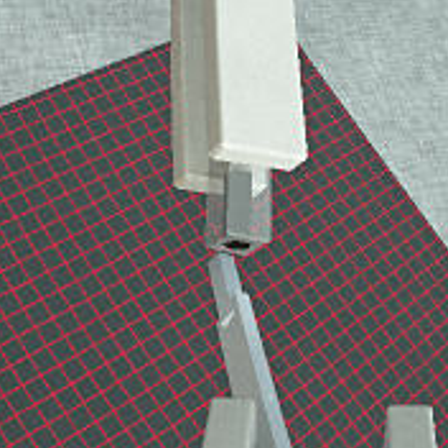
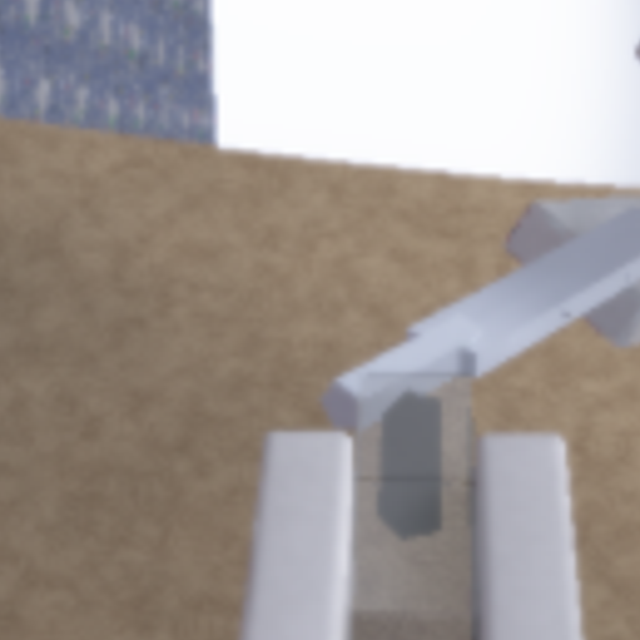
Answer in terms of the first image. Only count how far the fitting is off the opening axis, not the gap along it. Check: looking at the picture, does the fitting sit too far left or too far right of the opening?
Too far left
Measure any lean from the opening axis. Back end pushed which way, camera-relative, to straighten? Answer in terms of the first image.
Away from the camera.
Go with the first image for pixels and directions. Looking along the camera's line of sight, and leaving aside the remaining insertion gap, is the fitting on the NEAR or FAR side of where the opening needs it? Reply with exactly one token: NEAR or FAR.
FAR
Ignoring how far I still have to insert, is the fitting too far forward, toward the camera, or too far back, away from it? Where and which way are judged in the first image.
It's too far back.
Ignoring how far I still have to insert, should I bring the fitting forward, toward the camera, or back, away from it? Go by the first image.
I should bring it forward.
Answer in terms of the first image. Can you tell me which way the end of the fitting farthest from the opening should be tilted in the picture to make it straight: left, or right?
Left
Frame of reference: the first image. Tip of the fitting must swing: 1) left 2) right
2
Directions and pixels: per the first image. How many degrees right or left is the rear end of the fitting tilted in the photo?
9.3° right.
